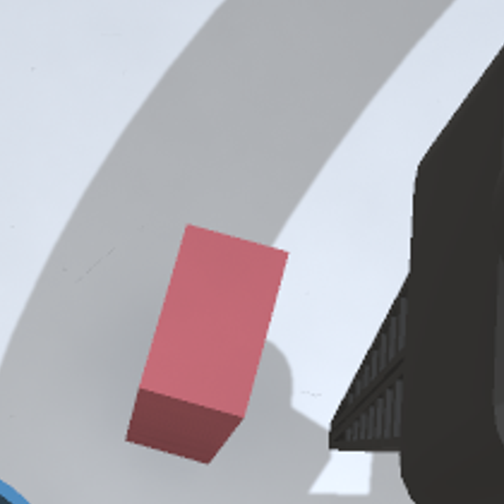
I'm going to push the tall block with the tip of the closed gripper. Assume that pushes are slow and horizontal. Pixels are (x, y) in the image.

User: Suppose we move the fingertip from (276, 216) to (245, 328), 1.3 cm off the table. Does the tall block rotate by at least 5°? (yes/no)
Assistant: yes
